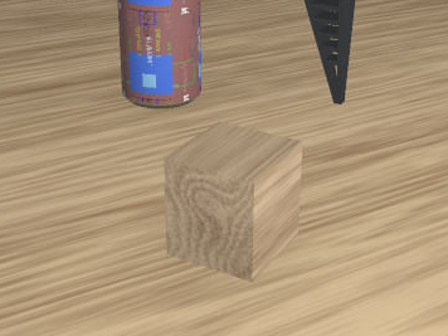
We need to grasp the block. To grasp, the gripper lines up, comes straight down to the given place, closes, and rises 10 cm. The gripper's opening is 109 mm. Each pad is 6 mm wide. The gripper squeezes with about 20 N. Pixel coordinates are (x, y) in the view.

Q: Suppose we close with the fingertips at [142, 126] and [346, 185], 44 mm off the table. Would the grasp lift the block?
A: Yes
